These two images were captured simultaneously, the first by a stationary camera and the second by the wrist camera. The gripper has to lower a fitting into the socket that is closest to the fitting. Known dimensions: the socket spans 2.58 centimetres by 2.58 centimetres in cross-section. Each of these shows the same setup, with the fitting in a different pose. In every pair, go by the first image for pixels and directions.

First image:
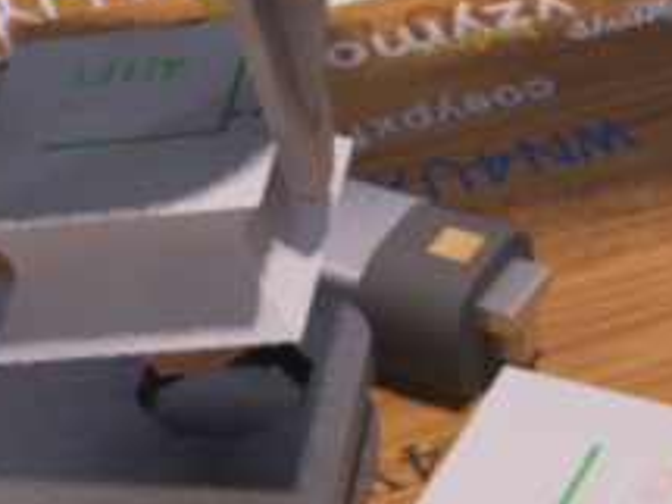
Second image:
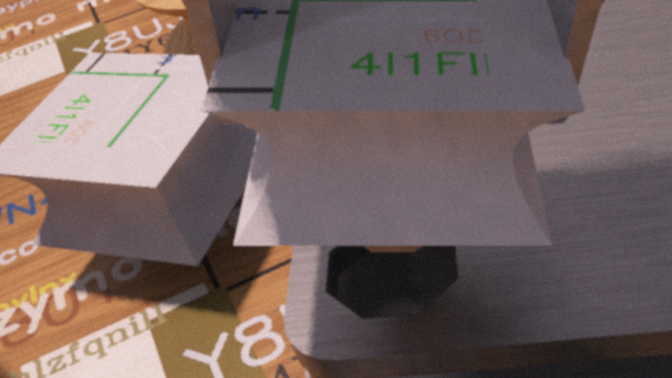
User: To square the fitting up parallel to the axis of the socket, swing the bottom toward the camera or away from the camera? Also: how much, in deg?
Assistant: away, 2°

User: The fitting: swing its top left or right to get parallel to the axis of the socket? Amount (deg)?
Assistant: right, 8°

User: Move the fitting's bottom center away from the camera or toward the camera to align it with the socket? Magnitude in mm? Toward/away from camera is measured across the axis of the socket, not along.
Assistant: away, 1.5 mm
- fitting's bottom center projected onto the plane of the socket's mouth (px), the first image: (208, 389)
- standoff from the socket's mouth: 11.6 mm

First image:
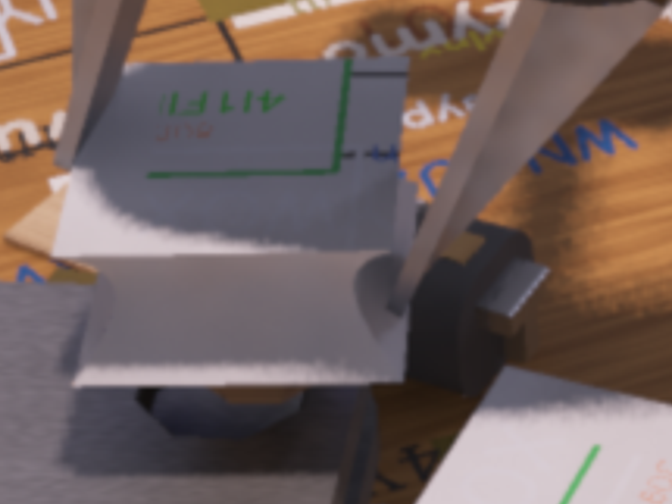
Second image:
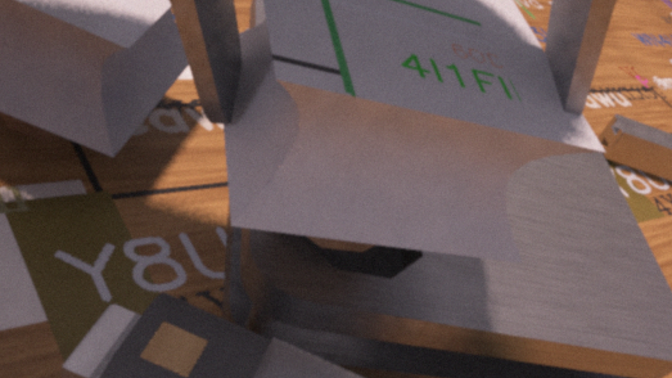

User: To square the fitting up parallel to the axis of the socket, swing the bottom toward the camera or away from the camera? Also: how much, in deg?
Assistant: 0°

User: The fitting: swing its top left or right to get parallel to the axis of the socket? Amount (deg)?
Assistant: 0°
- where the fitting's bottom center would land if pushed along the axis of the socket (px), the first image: (264, 376)
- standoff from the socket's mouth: 2.9 mm

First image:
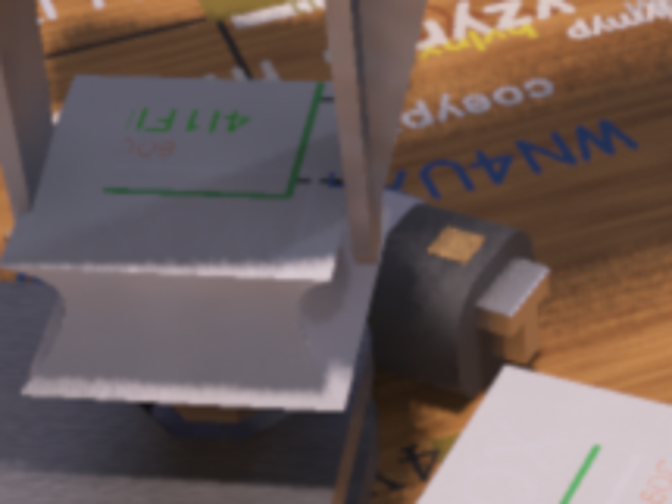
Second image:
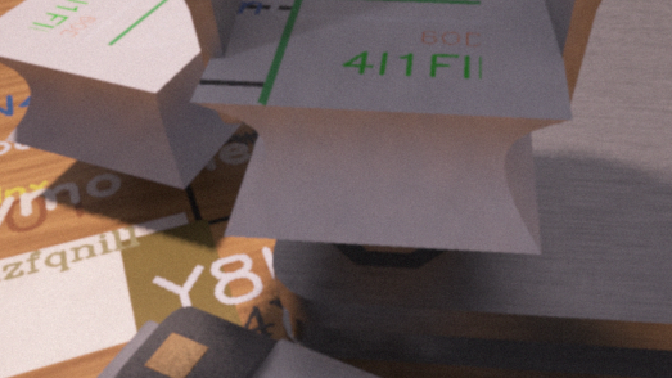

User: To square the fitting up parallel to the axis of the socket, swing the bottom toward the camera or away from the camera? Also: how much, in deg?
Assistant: 0°

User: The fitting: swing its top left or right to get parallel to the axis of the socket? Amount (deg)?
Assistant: 0°

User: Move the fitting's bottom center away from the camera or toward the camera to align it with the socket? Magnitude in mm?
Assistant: away, 0.1 mm
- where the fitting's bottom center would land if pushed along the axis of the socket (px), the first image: (223, 381)
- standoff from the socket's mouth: 0.2 mm
